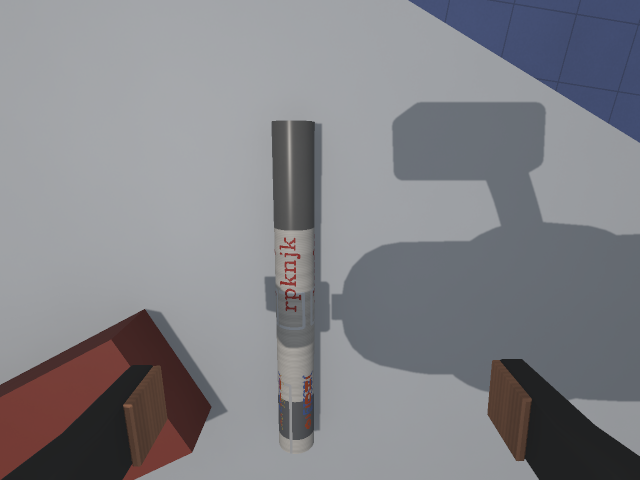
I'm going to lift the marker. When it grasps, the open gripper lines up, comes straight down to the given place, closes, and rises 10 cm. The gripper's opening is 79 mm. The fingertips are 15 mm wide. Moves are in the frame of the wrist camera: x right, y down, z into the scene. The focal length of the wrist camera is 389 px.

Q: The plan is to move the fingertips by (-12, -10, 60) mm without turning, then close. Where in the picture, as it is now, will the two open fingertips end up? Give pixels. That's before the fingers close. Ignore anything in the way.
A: (195, 308) and (393, 304)

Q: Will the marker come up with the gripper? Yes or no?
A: No
